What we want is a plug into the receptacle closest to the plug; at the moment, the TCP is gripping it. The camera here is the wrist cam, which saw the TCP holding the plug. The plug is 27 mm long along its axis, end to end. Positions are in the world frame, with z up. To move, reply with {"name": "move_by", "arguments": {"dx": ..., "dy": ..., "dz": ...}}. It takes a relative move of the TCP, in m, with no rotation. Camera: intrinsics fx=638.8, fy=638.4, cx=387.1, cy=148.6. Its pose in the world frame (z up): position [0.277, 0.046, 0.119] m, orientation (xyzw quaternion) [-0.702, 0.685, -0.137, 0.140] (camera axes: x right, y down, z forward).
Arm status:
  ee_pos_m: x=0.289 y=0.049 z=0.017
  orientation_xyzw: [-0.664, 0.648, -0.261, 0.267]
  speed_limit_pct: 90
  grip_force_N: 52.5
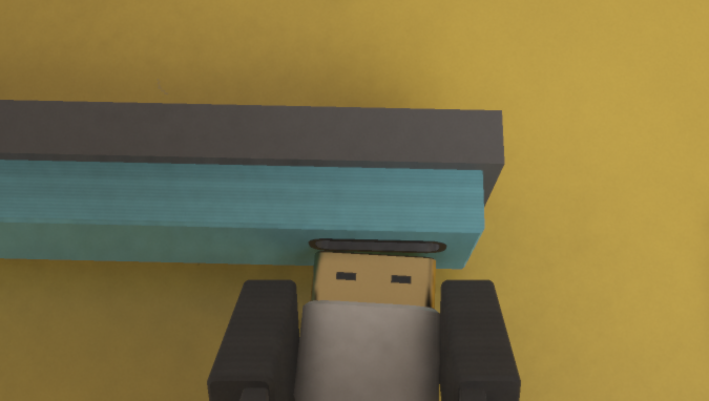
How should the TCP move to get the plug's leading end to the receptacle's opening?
{"name": "move_by", "arguments": {"dx": 0.001, "dy": 0.000, "dz": 0.002}}
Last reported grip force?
52.5 N
